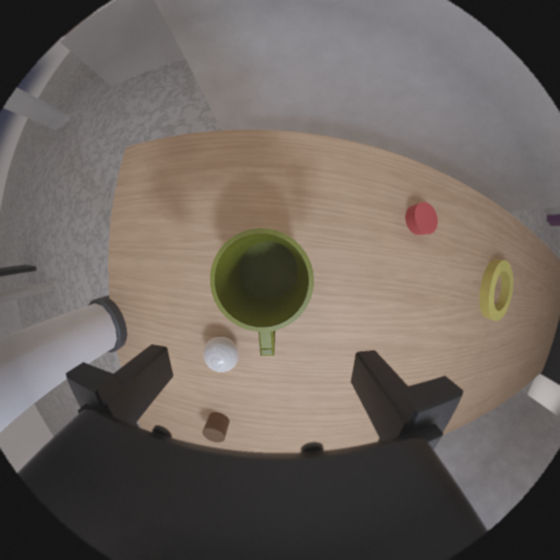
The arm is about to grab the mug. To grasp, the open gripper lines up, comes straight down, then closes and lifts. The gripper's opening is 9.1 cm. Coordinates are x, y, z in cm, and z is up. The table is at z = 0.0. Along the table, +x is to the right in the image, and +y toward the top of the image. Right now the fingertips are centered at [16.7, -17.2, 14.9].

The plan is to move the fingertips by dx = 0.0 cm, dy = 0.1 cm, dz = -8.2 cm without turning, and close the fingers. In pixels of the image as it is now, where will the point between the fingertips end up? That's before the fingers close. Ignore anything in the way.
[268, 316]

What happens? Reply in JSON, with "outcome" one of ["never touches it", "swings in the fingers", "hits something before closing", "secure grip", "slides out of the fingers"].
{"outcome": "secure grip"}
